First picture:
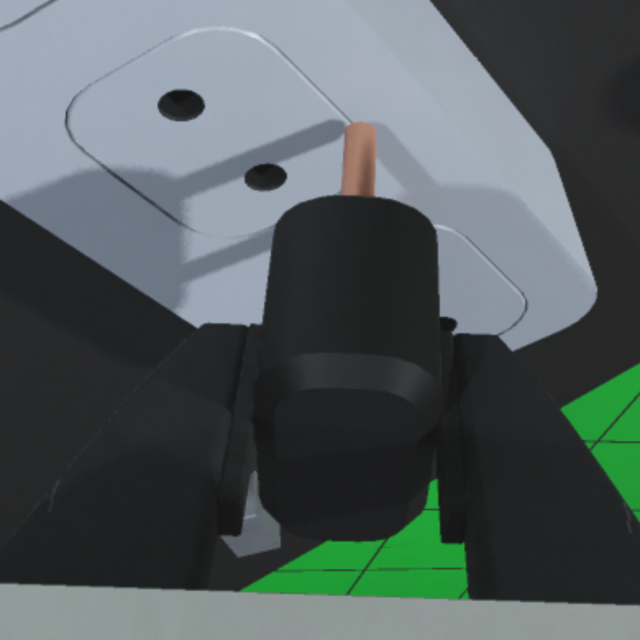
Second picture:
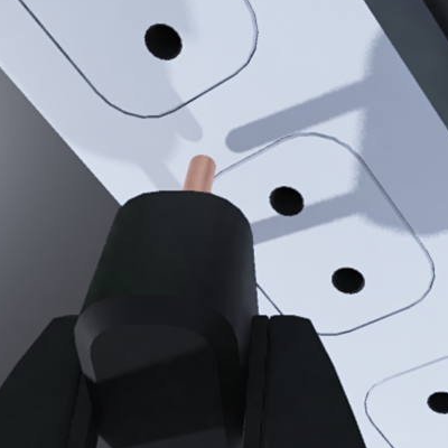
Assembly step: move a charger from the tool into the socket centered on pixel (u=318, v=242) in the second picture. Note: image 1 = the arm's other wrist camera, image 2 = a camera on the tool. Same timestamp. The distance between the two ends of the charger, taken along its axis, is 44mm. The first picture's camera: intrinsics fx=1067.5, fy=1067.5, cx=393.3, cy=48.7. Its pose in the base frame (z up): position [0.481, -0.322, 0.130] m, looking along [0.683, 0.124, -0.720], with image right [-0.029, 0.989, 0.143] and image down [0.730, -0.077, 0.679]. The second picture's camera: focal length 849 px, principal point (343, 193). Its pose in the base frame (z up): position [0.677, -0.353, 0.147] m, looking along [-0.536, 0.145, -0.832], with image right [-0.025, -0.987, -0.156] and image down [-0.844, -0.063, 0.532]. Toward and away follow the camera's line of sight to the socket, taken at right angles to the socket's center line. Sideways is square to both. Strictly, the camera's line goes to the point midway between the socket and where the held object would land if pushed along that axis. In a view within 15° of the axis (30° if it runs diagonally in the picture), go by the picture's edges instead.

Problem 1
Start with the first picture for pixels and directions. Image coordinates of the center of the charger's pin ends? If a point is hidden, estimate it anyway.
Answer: (358, 178)

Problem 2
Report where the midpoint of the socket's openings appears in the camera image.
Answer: (225, 143)

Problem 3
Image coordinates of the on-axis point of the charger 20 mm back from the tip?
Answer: (352, 294)

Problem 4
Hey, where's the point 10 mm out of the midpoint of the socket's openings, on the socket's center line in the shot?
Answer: (227, 200)

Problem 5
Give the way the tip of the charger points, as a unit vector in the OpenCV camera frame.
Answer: [0.01, -0.64, 0.77]

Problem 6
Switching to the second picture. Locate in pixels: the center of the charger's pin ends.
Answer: (208, 210)

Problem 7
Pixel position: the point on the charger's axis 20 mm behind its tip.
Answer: (191, 290)

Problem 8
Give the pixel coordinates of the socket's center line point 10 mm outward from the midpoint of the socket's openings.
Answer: (307, 277)

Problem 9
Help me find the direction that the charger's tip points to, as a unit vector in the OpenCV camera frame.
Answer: [0.00, -0.58, 0.81]

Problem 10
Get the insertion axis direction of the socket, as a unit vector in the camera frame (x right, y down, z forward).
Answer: [0.16, -0.53, 0.83]

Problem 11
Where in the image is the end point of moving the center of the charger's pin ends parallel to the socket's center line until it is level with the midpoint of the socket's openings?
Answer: (213, 202)

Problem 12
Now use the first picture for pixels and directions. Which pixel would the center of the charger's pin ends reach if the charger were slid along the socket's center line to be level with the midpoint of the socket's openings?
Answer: (356, 164)

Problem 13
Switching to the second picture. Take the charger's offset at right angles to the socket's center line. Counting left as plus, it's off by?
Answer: 19.4 mm

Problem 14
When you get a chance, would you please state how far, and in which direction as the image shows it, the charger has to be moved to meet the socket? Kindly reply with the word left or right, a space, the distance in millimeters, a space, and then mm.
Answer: right 19.4 mm

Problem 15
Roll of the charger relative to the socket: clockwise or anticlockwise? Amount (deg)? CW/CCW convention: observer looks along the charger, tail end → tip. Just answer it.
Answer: 34.1 deg clockwise

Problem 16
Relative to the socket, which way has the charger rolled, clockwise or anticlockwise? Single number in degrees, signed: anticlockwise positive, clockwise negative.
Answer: -34.1

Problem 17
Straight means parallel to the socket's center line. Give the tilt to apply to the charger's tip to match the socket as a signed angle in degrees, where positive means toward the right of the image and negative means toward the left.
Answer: +9.4°

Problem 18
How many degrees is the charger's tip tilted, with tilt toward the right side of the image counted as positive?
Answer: -9.4°

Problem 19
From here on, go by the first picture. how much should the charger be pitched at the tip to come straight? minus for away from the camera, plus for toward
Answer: +3.5°

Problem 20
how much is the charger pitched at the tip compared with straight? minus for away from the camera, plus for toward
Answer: -3.5°
